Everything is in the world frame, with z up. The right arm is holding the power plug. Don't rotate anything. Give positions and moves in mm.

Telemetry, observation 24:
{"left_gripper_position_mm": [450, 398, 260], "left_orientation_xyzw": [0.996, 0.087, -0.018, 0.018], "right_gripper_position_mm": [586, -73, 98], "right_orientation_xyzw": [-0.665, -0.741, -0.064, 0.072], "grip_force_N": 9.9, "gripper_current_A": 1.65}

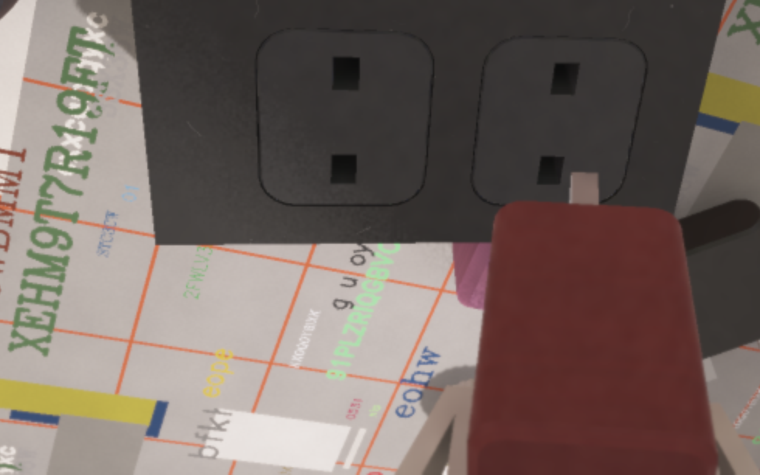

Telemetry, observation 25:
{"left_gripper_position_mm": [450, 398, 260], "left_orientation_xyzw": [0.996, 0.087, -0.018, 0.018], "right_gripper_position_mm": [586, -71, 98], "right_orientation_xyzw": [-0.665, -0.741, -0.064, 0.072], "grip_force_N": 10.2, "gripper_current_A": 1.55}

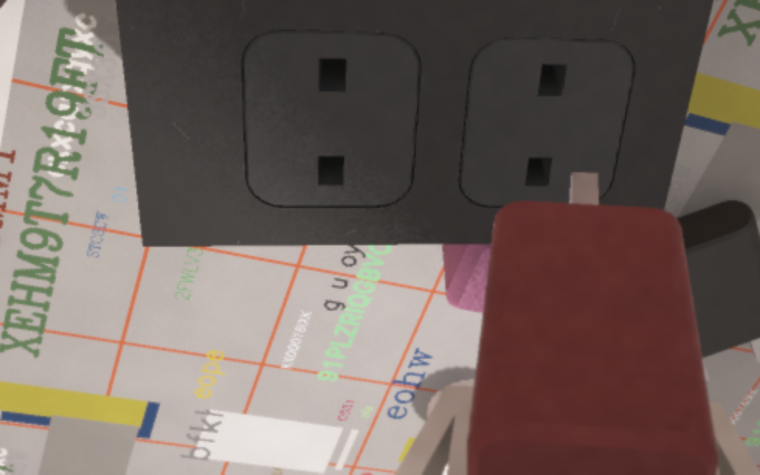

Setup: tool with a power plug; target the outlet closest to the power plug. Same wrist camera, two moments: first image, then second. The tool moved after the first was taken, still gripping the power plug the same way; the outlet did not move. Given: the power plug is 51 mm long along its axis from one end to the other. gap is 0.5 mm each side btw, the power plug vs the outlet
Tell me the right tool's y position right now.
-71 mm
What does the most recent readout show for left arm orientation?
[0.996, 0.087, -0.018, 0.018]
